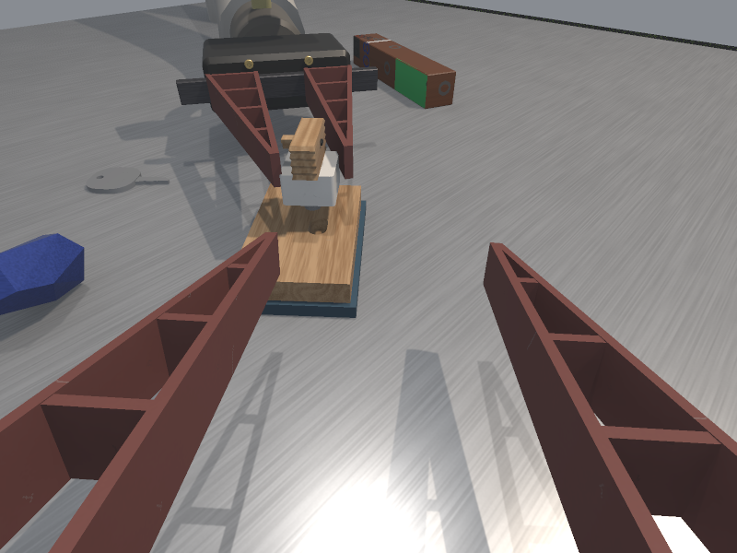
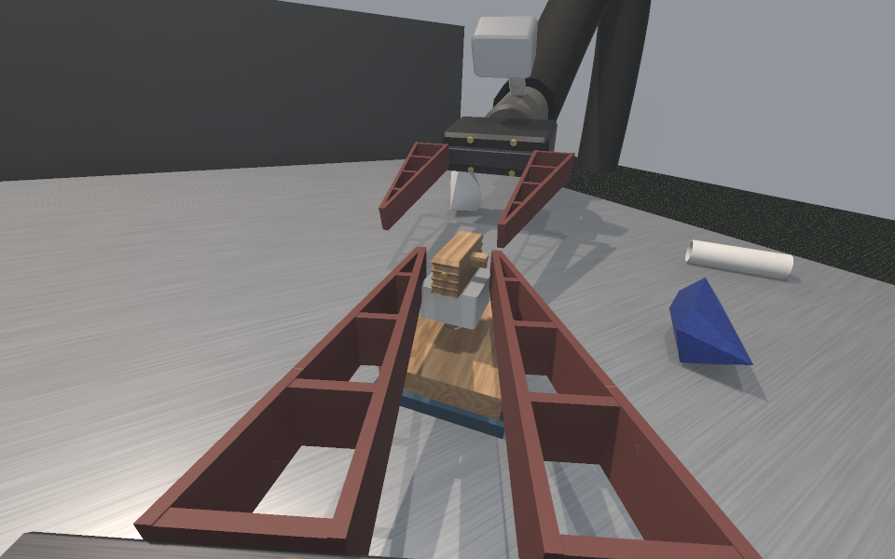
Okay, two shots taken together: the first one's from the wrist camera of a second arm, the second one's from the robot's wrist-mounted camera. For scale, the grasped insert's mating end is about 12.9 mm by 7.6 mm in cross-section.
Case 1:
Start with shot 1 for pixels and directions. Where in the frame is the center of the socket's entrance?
(318, 225)

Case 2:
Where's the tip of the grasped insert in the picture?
(313, 203)

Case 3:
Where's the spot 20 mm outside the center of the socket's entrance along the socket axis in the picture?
(315, 185)

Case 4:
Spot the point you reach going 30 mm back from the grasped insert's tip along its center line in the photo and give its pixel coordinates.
(308, 139)

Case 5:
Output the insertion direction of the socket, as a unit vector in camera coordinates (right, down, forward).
[-0.01, 0.77, 0.64]

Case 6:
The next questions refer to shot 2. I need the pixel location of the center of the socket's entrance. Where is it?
(455, 320)

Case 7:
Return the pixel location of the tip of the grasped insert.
(455, 319)

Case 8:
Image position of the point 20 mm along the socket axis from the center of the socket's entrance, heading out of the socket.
(457, 280)

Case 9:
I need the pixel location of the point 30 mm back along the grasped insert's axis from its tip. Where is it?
(459, 253)

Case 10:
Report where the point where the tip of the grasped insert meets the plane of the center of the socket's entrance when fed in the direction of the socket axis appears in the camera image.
(454, 332)

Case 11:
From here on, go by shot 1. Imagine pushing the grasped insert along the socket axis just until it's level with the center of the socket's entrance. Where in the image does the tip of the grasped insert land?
(314, 215)

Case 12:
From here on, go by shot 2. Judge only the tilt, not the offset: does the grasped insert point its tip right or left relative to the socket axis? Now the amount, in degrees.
0°

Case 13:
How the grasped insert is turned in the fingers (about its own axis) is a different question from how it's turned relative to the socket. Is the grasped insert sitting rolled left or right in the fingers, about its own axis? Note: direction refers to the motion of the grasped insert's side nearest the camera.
Left

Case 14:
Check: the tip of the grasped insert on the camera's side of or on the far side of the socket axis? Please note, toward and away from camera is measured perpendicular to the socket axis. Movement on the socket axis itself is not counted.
Camera's side

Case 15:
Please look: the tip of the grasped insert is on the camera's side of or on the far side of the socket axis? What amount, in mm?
Camera's side, 8.8 mm
